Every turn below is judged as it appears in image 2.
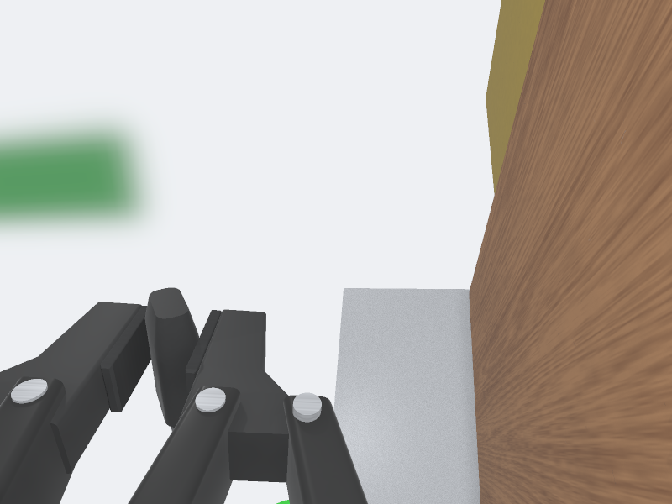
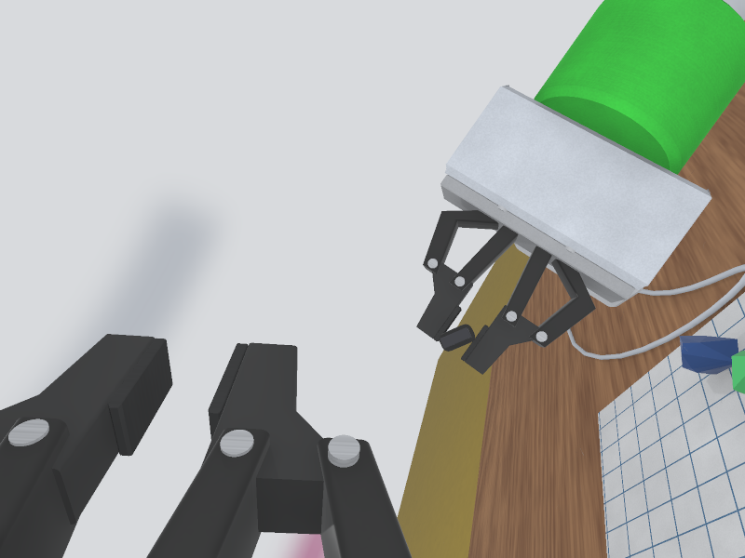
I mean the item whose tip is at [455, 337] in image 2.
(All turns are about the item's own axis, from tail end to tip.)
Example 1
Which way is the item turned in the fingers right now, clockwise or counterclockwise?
clockwise
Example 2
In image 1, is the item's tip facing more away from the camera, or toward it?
away
